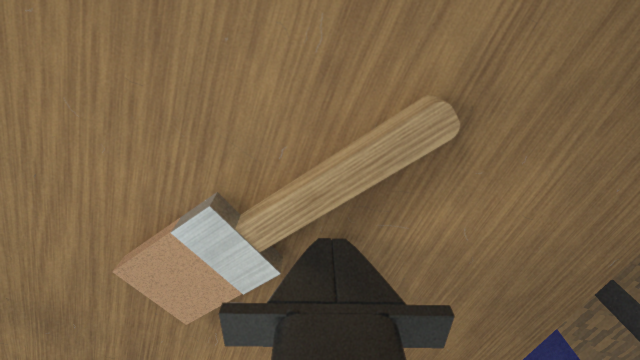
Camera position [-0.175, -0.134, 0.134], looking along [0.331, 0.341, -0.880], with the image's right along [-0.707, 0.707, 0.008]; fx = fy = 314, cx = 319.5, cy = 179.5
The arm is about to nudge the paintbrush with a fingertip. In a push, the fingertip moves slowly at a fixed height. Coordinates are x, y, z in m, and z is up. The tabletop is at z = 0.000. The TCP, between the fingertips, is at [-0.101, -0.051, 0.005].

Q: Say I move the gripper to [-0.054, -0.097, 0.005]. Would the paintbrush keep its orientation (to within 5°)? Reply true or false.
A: false

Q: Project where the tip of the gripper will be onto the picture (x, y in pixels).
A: [206, 249]

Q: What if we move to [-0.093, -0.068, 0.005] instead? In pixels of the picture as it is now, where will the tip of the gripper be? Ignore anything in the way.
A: [297, 238]

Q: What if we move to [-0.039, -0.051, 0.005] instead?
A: [256, 305]
